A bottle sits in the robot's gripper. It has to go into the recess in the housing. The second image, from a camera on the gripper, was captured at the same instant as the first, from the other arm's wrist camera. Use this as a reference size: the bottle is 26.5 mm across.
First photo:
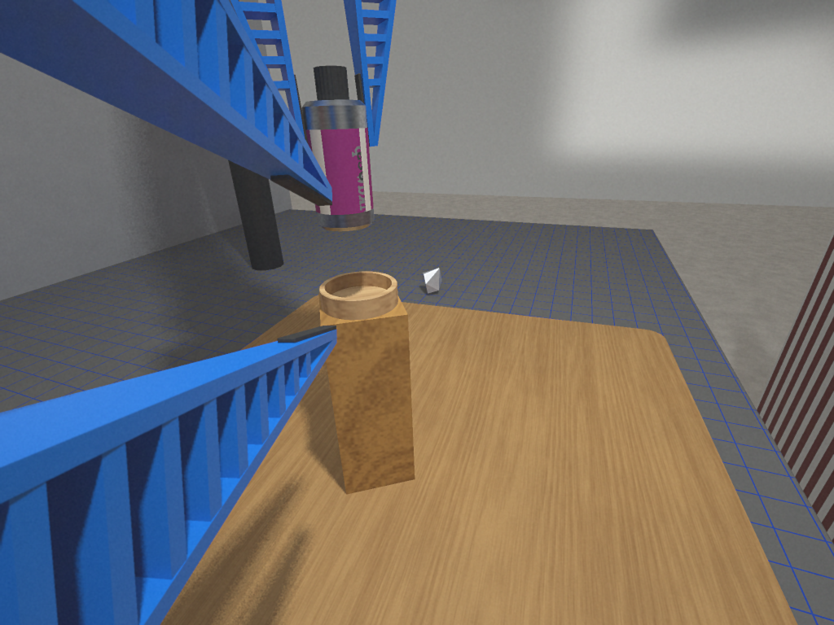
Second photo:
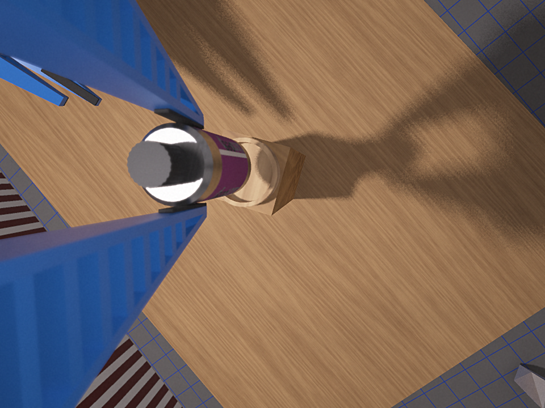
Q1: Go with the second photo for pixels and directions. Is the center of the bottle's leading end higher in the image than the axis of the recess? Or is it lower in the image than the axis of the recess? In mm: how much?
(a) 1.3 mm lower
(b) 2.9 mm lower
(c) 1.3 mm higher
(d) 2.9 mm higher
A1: d
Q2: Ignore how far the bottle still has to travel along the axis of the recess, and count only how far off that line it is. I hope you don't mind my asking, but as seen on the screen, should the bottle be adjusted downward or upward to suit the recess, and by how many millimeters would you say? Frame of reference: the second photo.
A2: Downward, 2.9 mm
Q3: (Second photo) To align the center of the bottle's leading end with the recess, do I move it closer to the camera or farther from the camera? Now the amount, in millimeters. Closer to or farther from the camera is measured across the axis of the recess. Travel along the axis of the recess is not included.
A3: 0.0 mm
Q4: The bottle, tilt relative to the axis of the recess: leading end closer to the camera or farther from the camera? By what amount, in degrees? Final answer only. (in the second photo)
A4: 0°
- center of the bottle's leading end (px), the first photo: [346, 225]
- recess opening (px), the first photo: [358, 284]
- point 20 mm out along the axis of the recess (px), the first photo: [354, 246]
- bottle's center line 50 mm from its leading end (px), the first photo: [334, 106]
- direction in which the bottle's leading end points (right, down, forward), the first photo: [0.03, 0.90, 0.44]
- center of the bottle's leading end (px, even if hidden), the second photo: [224, 166]
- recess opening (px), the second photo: [242, 172]
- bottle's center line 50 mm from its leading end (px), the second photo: [173, 165]
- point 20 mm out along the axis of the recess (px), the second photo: [231, 172]
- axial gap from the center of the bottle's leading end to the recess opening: 30.8 mm
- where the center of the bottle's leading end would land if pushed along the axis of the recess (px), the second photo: [242, 167]
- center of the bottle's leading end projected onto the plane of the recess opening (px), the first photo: [353, 285]
